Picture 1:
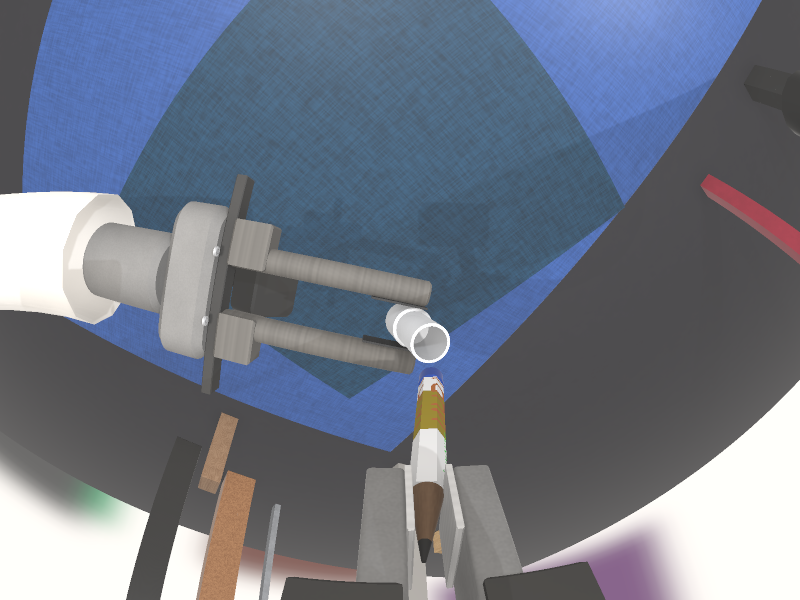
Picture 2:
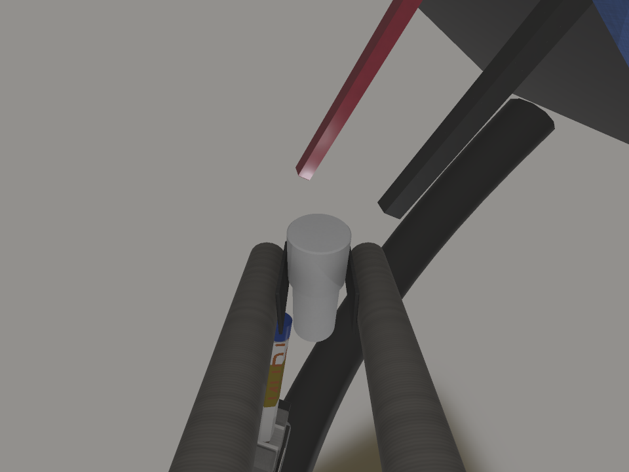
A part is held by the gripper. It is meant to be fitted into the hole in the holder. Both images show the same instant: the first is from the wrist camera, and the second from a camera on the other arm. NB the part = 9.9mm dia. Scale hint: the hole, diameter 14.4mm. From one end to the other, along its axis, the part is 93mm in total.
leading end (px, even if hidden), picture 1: (431, 377)
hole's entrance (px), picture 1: (430, 343)
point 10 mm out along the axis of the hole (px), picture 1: (438, 350)
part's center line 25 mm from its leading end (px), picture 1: (430, 405)
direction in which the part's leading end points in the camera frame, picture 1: [0.10, -0.22, 0.97]
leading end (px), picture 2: (281, 317)
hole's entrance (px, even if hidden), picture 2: (314, 322)
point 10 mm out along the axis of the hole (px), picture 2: (313, 336)
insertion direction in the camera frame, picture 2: [0.04, -0.79, -0.61]
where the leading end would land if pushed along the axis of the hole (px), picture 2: (280, 315)
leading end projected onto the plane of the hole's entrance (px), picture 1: (429, 375)
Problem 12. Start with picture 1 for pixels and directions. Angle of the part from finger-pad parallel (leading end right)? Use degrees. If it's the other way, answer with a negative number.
5.7
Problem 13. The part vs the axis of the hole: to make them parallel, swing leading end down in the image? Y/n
yes
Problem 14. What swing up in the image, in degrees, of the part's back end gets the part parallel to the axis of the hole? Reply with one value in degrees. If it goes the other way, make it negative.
3.4
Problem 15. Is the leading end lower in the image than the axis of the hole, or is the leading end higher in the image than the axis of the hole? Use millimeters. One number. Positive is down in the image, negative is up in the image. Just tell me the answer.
14.1
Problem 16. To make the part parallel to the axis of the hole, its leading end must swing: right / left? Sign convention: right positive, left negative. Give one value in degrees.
-17.6
